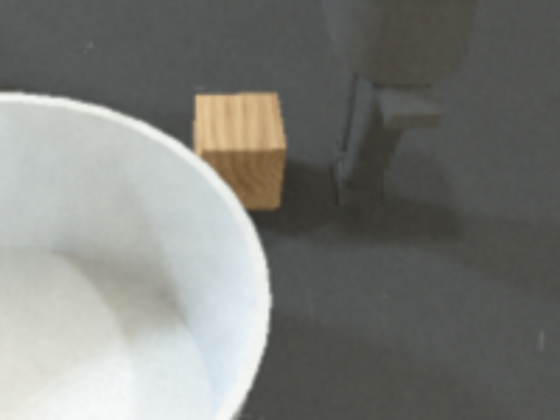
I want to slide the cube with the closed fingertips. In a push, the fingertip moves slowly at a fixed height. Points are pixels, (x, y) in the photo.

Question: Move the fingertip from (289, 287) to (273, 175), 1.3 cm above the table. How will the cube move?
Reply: It slides, and turns counterclockwise by about 30° (seen from above).
